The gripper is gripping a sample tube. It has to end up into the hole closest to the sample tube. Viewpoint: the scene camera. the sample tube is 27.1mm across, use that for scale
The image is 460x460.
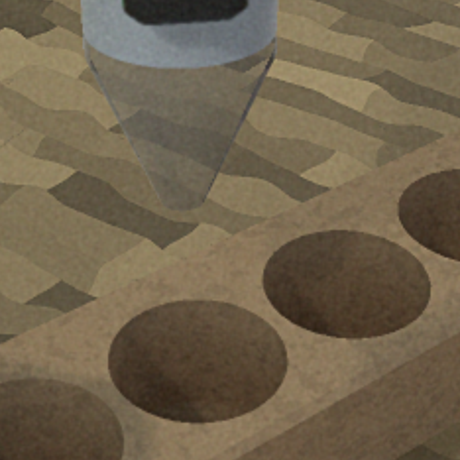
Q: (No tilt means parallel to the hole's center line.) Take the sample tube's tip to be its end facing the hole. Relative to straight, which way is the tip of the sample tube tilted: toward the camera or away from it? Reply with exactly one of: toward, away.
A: toward
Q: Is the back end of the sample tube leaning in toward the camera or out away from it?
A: away
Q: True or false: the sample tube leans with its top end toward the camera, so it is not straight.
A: False
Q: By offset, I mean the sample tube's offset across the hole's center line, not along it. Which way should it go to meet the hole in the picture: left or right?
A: Right
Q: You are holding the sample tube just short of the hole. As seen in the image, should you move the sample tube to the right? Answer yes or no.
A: Yes
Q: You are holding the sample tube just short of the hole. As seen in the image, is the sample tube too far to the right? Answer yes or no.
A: No
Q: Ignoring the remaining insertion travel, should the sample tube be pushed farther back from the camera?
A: No.
